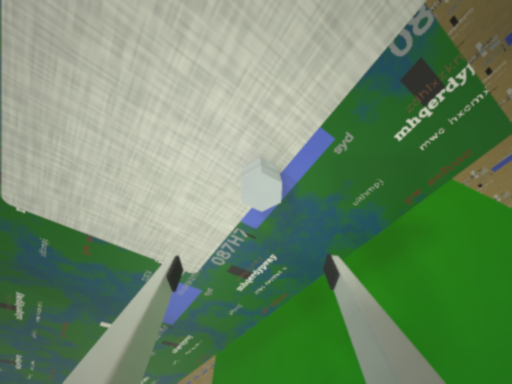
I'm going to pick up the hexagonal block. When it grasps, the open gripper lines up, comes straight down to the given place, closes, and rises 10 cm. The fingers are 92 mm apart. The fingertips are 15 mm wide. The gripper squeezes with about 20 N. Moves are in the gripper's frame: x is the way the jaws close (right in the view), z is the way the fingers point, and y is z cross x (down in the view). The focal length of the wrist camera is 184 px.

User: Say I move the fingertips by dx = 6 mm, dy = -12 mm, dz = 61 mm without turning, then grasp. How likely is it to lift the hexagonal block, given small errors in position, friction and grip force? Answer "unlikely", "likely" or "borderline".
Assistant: likely

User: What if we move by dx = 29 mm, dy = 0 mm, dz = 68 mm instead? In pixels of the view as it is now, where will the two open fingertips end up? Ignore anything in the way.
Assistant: (235, 202) and (331, 202)

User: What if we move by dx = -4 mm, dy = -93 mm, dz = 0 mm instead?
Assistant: (120, 101) and (361, 102)

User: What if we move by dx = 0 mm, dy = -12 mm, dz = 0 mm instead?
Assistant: (178, 249) and (329, 248)

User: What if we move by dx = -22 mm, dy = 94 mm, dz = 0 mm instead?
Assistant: (178, 331) and (280, 329)

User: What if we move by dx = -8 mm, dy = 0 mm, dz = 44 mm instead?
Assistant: (189, 218) and (298, 218)

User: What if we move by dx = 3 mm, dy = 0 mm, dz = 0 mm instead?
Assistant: (186, 262) and (329, 261)

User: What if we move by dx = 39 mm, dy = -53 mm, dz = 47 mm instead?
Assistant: (243, 157) and (371, 157)
